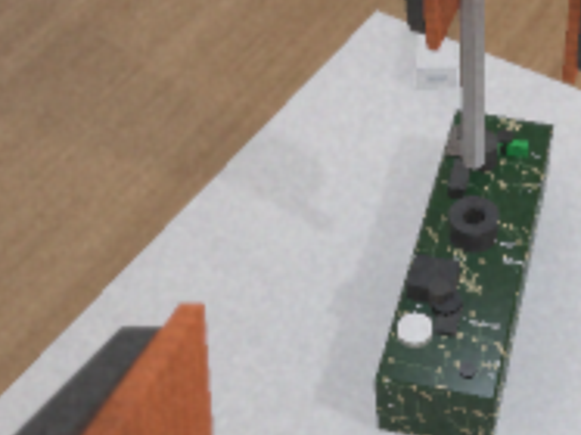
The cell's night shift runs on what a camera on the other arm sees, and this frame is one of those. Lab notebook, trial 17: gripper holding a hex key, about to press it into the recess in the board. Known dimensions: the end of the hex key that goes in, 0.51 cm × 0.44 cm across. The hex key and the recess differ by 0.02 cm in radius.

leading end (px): (473, 162)
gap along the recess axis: 2.3 cm
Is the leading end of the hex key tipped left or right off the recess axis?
right
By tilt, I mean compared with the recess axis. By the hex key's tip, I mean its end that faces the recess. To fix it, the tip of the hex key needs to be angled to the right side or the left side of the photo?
It needs to be angled to the left side.
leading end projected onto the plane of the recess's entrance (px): (470, 229)
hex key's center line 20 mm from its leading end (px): (472, 89)
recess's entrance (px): (474, 215)
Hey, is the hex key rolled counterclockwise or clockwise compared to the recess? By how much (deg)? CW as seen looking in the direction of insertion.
Unclear from this view: probably between 14° clockwise and 29° counterclockwise. A closer look or another angle would help.
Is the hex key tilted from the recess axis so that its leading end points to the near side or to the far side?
near side
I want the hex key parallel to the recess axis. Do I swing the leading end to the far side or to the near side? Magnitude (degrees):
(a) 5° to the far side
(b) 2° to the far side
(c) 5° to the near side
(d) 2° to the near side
a
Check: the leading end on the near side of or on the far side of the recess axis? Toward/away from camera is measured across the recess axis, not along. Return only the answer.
near side
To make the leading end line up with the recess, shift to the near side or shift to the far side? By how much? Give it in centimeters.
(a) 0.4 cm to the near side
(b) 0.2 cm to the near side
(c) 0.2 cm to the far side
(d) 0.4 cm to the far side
d
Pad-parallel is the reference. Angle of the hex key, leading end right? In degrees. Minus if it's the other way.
3
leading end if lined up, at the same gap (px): (477, 148)
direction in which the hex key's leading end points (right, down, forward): [0.01, 0.74, 0.67]
